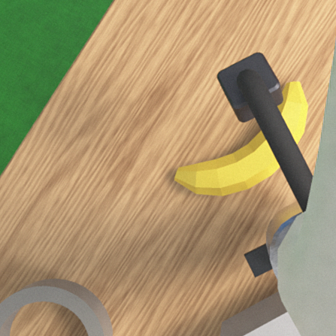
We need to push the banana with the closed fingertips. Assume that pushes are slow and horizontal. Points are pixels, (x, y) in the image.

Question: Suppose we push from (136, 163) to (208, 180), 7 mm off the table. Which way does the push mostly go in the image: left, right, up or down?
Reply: right

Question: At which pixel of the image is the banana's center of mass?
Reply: (253, 152)

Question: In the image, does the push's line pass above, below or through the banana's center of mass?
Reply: Below it

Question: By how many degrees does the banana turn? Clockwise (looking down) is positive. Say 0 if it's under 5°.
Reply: -13
